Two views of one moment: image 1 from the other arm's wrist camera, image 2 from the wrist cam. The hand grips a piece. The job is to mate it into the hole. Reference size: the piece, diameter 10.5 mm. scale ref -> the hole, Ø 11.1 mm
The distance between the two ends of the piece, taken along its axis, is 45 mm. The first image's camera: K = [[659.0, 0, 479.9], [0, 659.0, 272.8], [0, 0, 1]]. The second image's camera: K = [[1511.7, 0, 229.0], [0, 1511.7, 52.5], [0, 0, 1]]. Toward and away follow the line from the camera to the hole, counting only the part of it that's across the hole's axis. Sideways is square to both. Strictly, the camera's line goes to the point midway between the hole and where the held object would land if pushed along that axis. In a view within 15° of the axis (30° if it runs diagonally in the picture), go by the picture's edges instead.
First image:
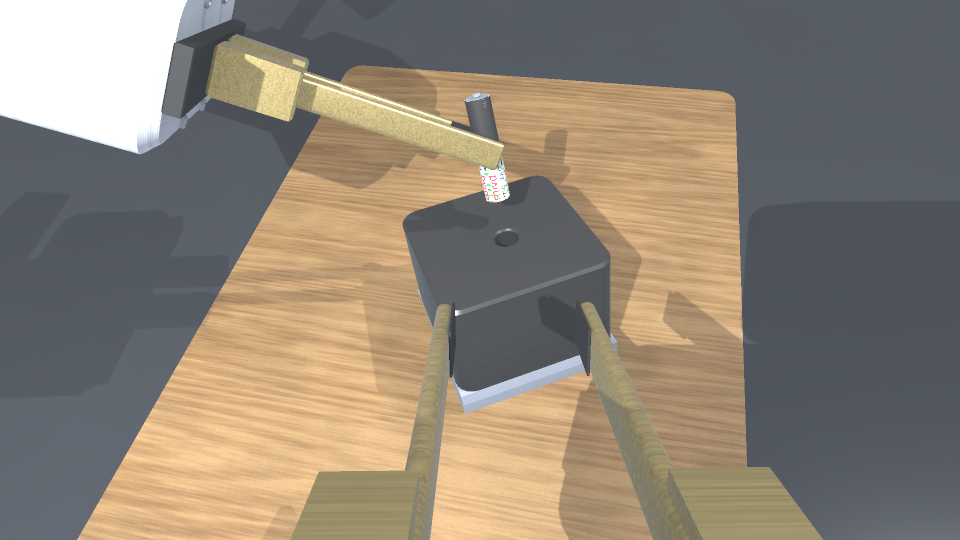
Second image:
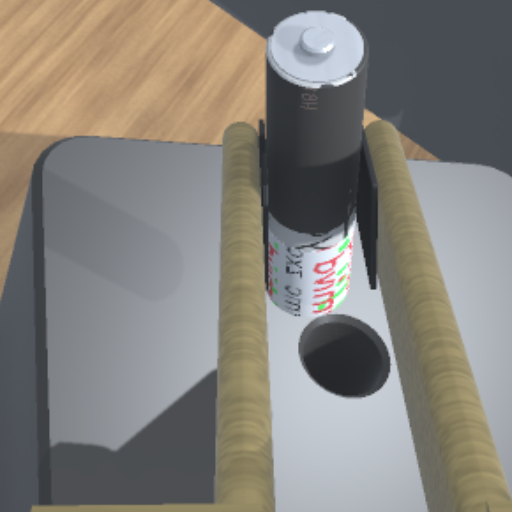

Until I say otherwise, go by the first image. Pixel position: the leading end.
(498, 198)
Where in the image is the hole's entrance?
(506, 237)
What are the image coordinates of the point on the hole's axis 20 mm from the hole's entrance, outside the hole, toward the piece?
(501, 199)
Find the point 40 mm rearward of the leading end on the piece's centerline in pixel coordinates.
(479, 106)
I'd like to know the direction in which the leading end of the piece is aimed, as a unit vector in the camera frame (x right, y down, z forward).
[0.21, 0.87, 0.44]
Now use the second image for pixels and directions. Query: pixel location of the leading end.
(306, 282)
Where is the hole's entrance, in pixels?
(344, 355)
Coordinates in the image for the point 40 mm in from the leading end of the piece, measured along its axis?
(316, 71)
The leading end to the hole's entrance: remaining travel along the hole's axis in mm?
15 mm
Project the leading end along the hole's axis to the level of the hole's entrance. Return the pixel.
(275, 344)
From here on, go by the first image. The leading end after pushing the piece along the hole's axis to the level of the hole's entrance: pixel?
(501, 225)
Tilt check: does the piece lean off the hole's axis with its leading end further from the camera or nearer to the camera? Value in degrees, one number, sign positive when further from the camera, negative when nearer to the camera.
-14
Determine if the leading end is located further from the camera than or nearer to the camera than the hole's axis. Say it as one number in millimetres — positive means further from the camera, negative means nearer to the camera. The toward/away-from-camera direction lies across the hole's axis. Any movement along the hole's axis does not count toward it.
9
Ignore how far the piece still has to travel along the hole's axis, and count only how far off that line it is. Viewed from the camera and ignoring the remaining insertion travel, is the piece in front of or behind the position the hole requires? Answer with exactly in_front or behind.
behind
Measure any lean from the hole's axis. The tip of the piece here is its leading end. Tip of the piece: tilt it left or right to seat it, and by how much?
Left by 4°
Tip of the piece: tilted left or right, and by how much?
Right by 4°
